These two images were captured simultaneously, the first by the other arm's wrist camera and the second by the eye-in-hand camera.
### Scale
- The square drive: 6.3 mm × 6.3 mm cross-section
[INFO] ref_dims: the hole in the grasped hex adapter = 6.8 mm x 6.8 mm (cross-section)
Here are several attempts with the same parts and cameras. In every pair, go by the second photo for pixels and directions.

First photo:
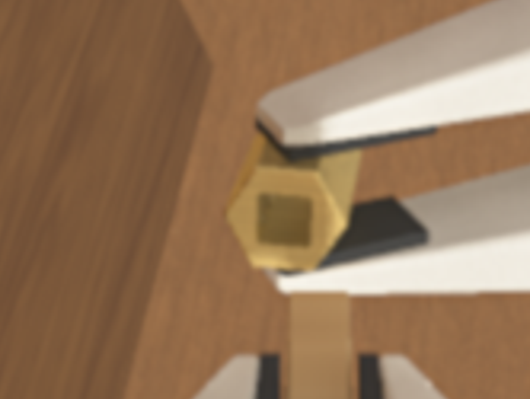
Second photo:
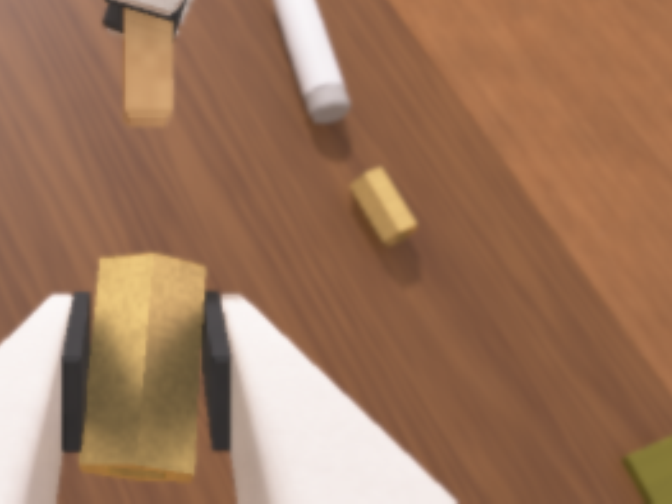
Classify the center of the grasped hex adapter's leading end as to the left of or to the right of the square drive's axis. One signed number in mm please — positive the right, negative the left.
1
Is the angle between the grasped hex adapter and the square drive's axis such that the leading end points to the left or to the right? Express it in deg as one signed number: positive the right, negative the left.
5
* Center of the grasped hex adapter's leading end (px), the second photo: [152, 269]

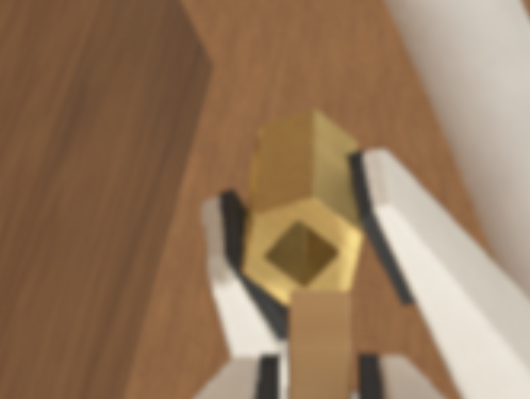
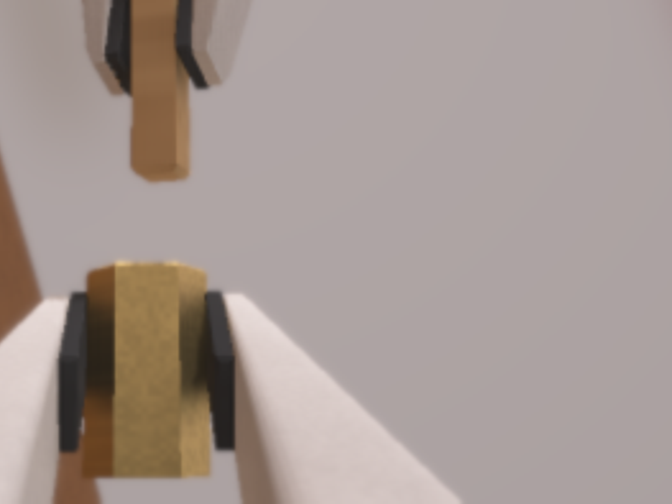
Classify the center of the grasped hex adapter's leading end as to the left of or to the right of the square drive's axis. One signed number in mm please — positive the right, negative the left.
-2
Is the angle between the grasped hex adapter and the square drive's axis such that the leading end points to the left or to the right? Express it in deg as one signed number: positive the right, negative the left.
0
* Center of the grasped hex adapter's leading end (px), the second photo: [146, 270]

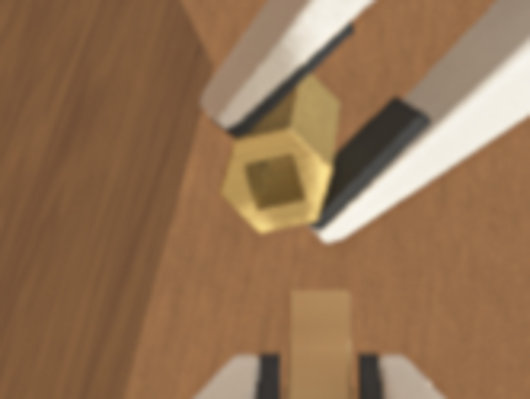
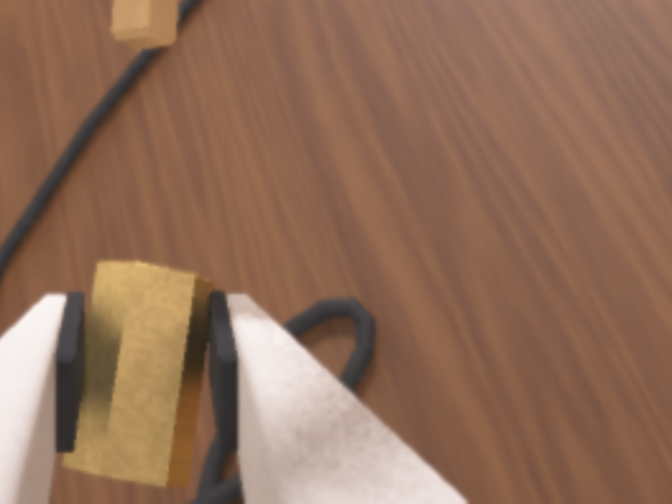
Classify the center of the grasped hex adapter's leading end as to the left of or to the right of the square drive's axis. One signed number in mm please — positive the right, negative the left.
4
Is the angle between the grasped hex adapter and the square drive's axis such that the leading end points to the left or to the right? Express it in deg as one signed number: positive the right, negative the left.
6
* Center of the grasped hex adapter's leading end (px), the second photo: [157, 271]

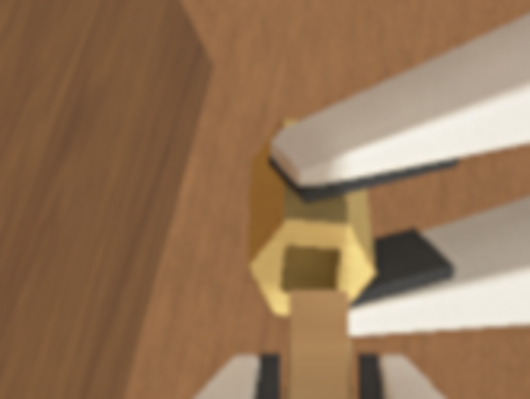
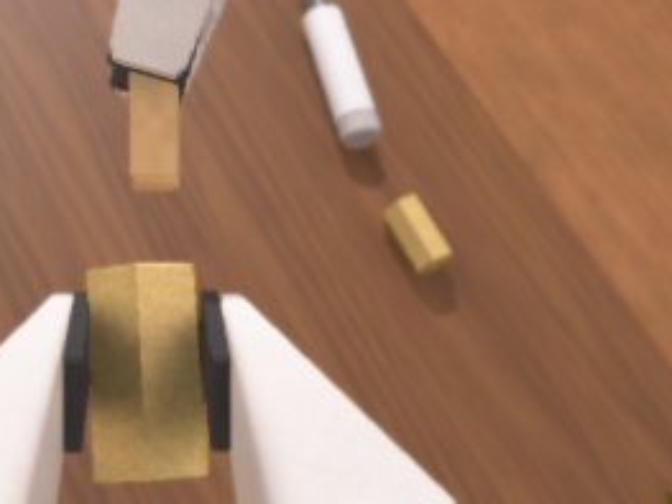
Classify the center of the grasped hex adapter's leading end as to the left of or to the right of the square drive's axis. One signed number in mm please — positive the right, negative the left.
-1
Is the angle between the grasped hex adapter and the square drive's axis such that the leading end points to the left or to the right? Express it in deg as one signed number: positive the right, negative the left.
-3
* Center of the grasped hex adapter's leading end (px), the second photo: [142, 270]
